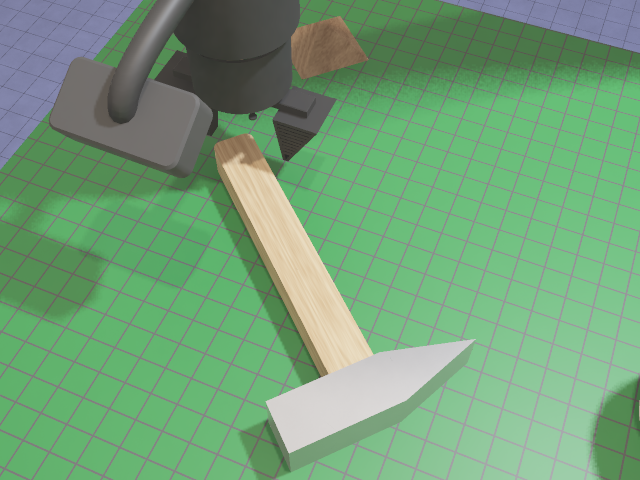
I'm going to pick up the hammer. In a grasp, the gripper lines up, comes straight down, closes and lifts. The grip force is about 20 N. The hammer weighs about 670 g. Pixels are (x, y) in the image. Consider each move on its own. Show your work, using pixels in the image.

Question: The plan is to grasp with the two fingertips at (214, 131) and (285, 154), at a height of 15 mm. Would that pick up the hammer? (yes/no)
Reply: Way in: clear.
The fingers overlap it by 7 mm from their tips.
They meet a corner or a slope.
That's too steep for friction to hold.
Answer: no

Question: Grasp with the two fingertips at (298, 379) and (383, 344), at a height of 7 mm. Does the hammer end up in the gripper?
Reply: Way in: clear.
The fingers overlap it by 16 mm from their tips.
Width at the pads: 26 mm
Once gripped, the pads press on it head-on.
Weight: about 670 g
Center of mass: (351, 385), 18 mm horizontally from the middle of where it's gripped
The pads can hold that.
Answer: Yes
